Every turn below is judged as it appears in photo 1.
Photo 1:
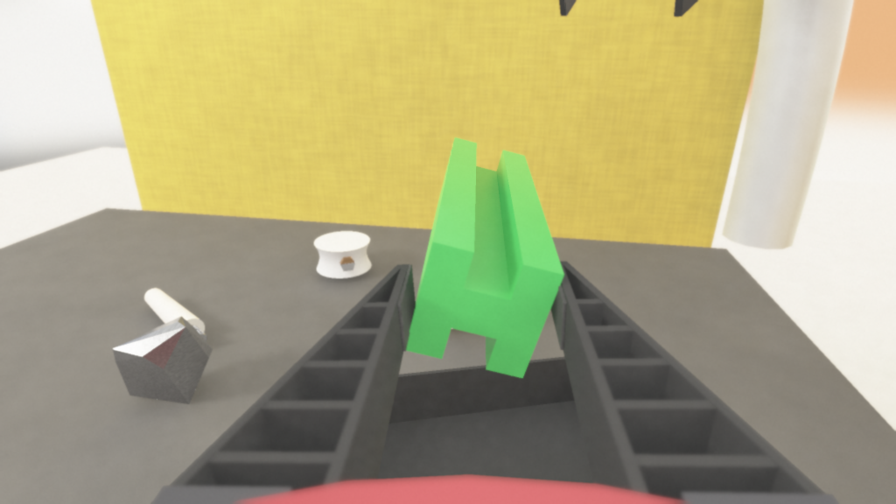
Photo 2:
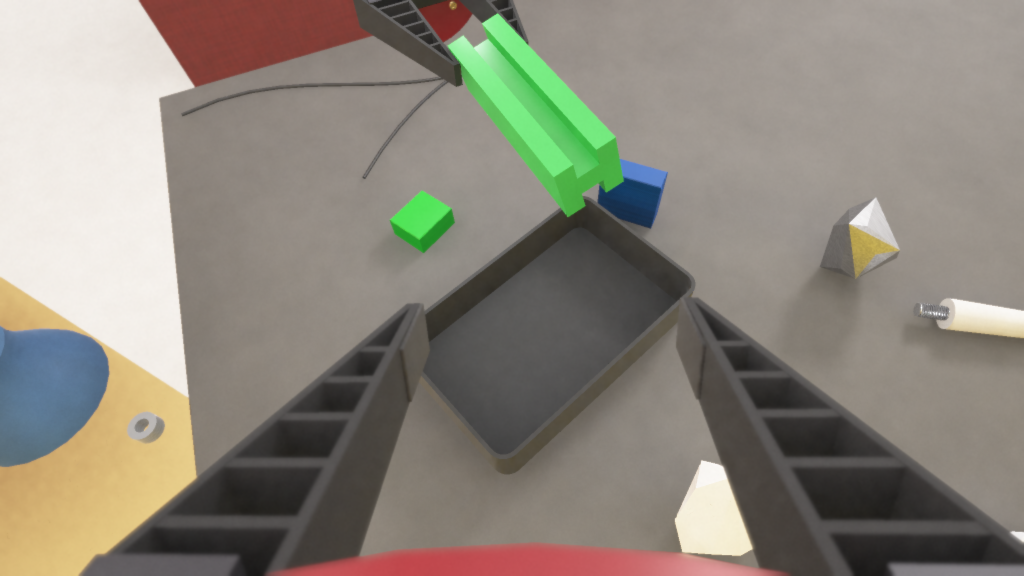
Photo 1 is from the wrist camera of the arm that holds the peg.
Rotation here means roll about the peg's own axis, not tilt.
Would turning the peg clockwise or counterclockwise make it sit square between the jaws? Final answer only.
counterclockwise
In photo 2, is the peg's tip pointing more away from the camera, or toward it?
toward
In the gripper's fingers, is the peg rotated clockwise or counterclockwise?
clockwise
